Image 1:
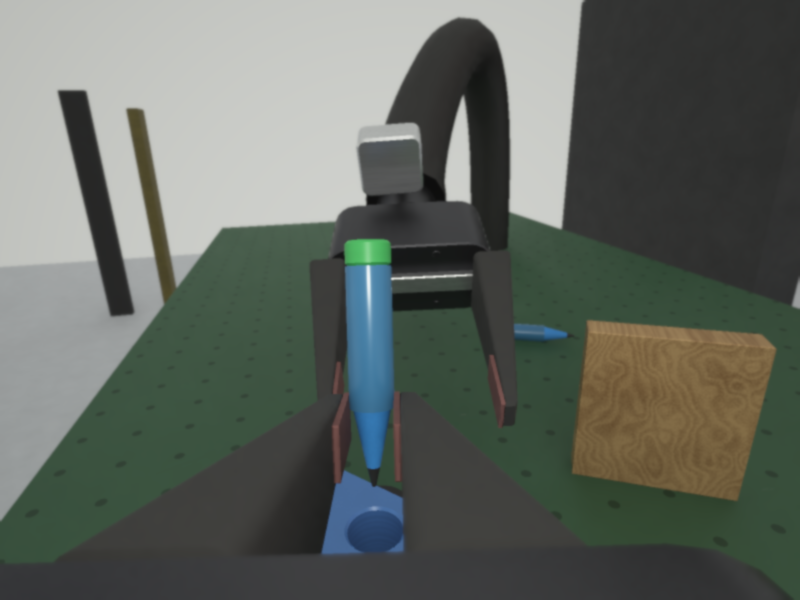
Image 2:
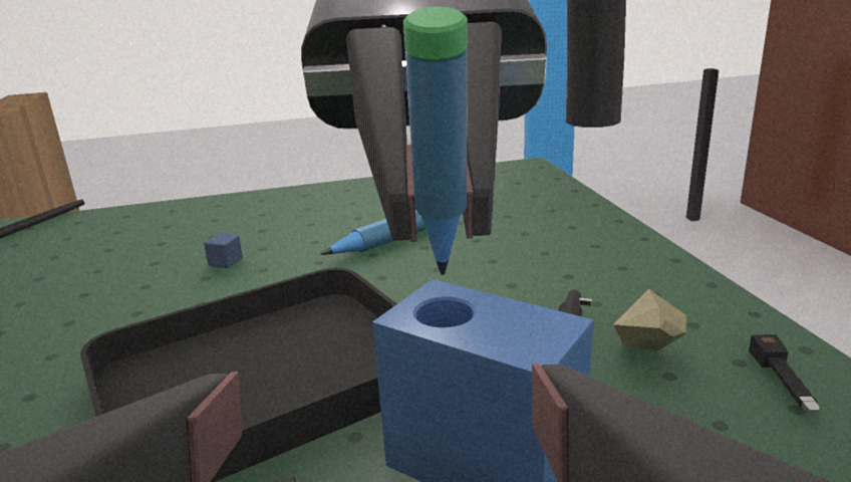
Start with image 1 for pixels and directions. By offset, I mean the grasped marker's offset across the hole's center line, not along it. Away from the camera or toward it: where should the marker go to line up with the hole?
Toward it
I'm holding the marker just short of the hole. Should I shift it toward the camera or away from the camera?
I should shift it toward the camera.
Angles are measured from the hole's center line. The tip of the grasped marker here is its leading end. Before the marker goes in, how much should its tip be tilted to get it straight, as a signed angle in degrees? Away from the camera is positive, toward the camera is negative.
+16°
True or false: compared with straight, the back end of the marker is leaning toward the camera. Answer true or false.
false
